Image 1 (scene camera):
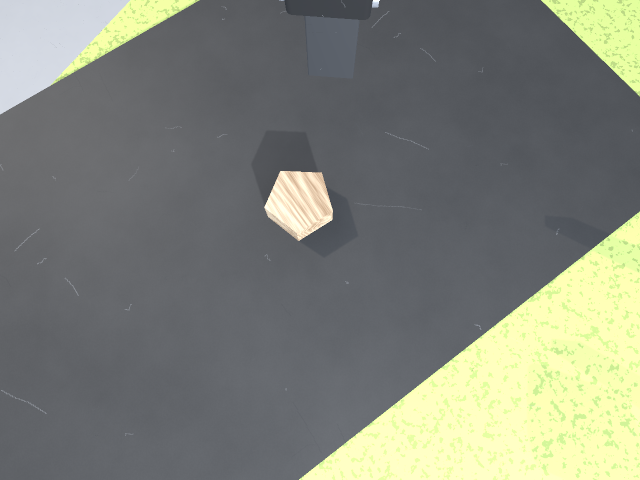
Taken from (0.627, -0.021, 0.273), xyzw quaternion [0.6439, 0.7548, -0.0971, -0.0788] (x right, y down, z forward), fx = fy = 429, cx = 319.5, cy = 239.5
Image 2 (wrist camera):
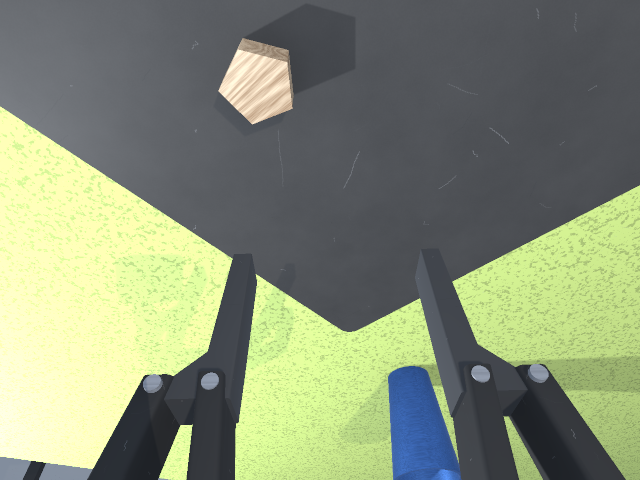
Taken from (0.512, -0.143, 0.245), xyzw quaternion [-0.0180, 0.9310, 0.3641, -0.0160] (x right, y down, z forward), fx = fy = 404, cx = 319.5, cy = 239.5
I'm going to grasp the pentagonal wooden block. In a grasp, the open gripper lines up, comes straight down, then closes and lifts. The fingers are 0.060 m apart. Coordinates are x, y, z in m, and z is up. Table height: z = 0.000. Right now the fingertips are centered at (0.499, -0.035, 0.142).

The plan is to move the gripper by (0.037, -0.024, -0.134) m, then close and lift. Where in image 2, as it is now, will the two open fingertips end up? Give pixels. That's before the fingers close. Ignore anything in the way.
(210, 66) and (315, 63)

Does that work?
Yes.
